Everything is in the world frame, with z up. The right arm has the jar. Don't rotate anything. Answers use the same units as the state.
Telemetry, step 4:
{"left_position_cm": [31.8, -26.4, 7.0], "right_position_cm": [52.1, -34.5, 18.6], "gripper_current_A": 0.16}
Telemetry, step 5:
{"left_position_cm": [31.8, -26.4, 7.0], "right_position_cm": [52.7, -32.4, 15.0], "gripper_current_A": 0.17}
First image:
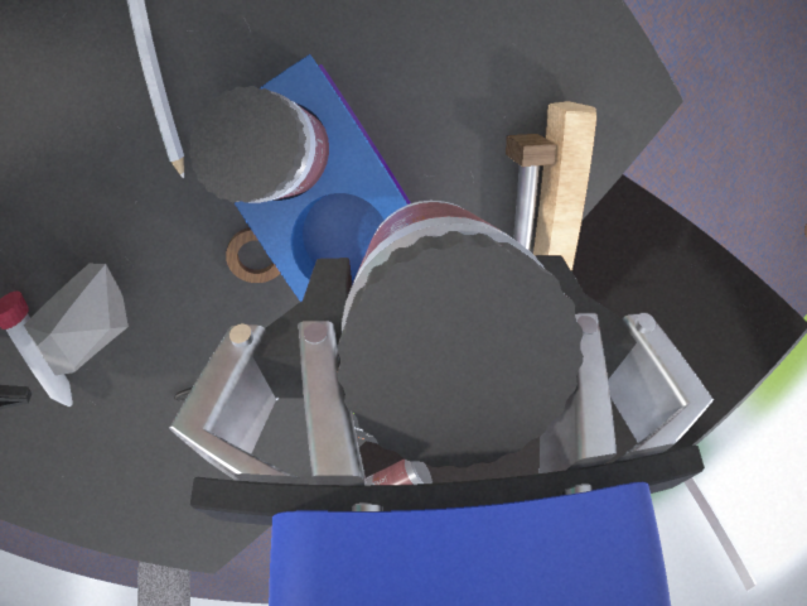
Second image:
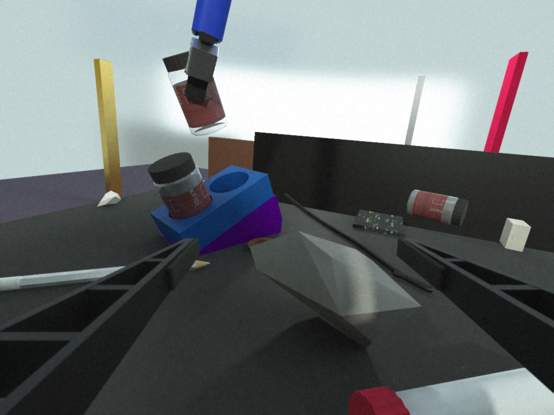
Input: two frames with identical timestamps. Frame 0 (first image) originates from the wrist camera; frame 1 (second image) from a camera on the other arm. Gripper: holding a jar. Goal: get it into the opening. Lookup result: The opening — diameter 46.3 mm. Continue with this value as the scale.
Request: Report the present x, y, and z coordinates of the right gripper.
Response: [52.7, -32.4, 15.0]
